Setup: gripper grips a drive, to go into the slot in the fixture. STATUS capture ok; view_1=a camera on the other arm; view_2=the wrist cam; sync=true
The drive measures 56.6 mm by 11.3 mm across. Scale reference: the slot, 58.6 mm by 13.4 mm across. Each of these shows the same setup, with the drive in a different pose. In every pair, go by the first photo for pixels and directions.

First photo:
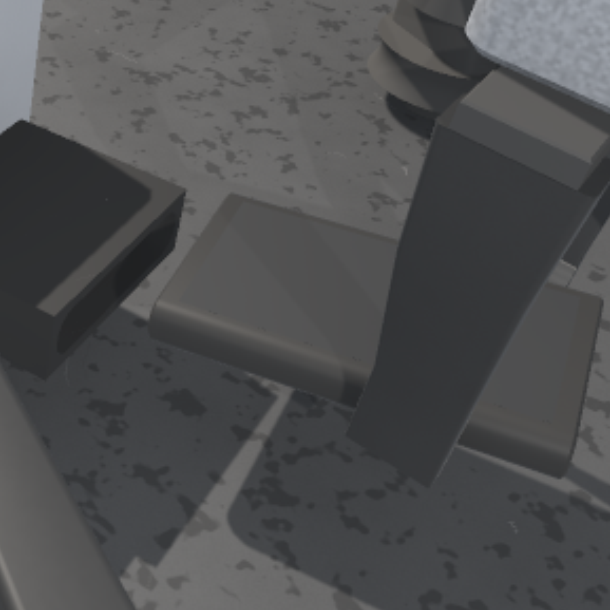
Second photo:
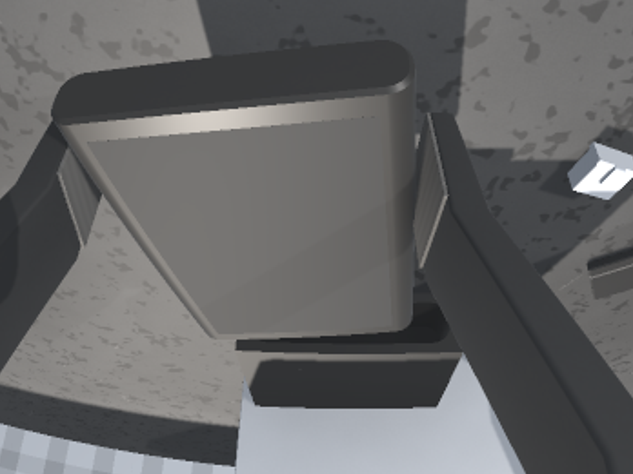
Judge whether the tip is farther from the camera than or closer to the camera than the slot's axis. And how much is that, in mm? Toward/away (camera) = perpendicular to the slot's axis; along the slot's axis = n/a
6.1 mm farther
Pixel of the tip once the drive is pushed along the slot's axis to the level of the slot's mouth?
(146, 240)

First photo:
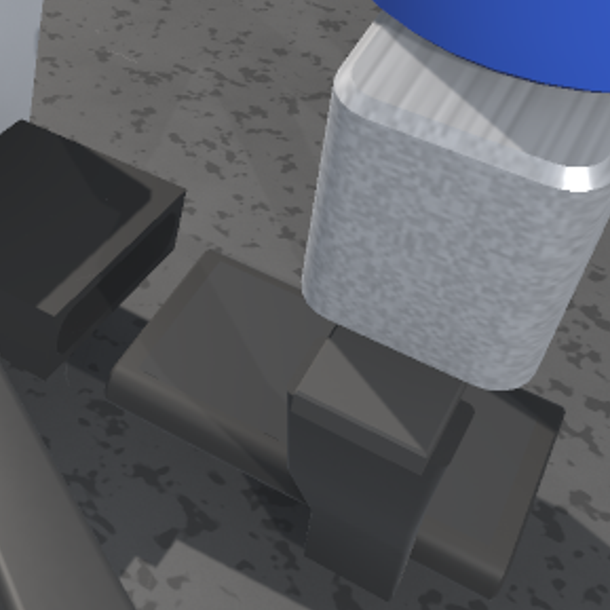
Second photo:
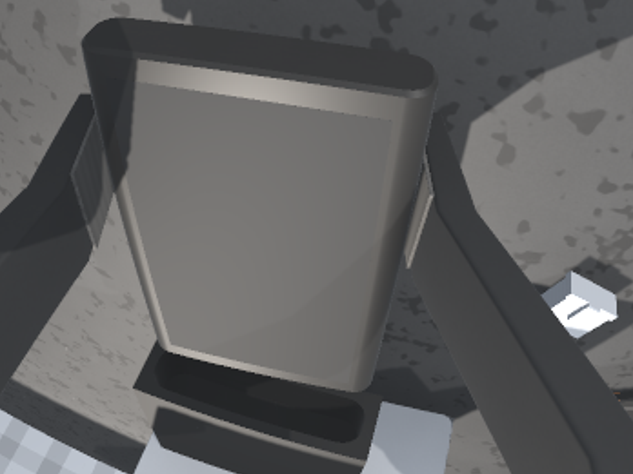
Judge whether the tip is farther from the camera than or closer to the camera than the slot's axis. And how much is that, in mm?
4.5 mm farther
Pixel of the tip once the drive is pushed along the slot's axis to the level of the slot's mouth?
(117, 299)

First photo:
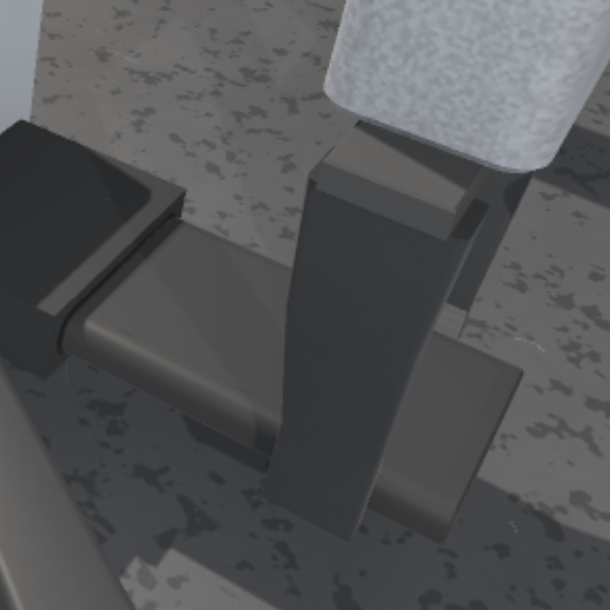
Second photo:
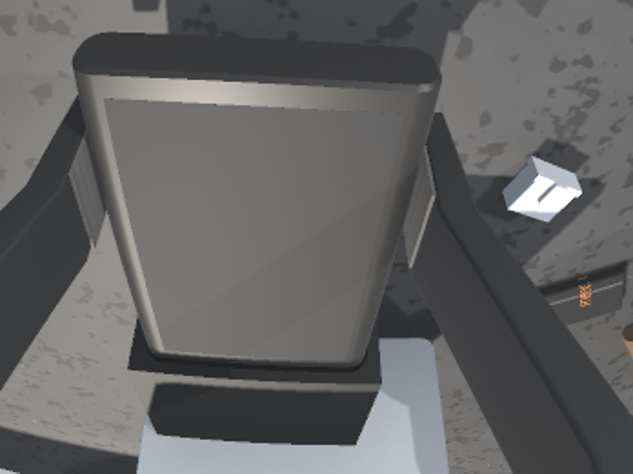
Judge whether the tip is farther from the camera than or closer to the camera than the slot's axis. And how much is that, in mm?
0.0 mm
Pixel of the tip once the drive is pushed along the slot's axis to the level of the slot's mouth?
(120, 279)

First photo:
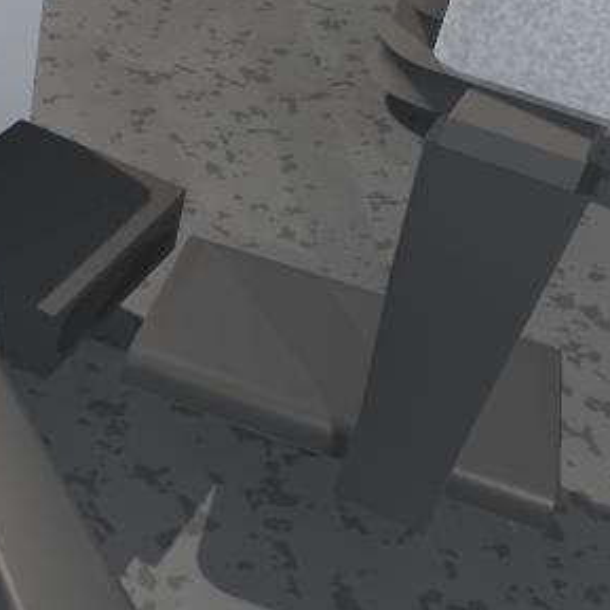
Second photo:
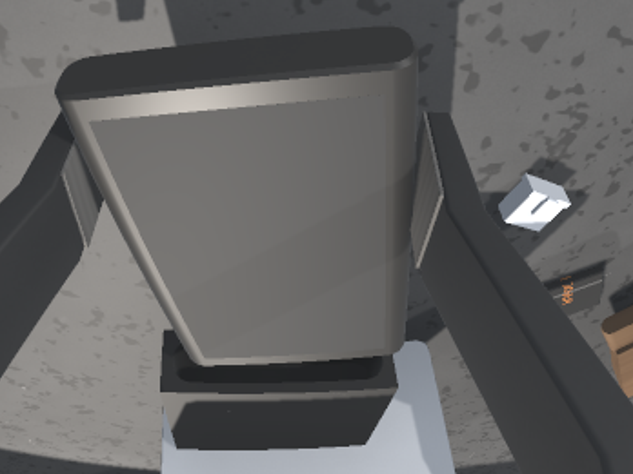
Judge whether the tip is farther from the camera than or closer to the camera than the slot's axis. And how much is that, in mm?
3.3 mm closer
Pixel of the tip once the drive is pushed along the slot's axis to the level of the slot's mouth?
(113, 283)

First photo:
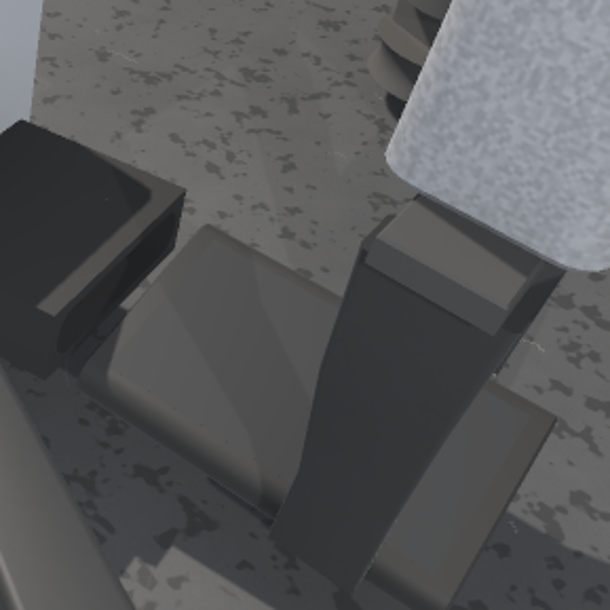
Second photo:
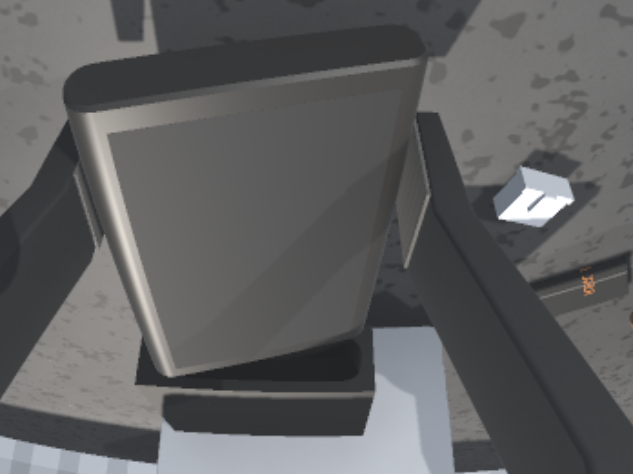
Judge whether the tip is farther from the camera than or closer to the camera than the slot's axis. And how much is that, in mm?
0.5 mm closer
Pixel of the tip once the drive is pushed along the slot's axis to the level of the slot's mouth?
(114, 289)

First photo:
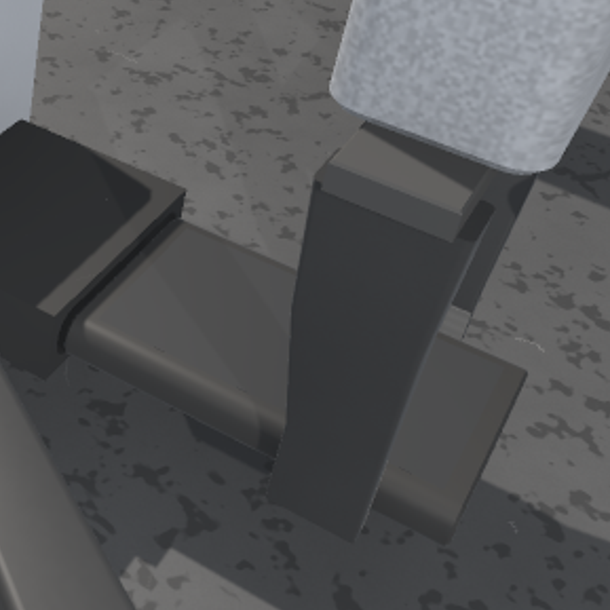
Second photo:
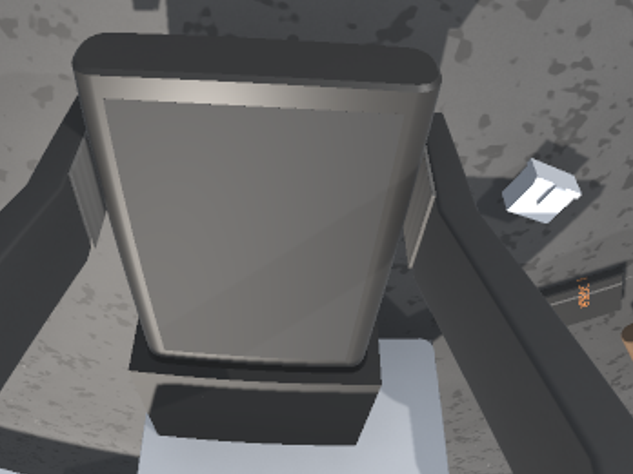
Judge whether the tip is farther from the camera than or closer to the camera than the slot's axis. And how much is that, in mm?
0.0 mm
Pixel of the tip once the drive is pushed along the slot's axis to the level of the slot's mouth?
(120, 279)
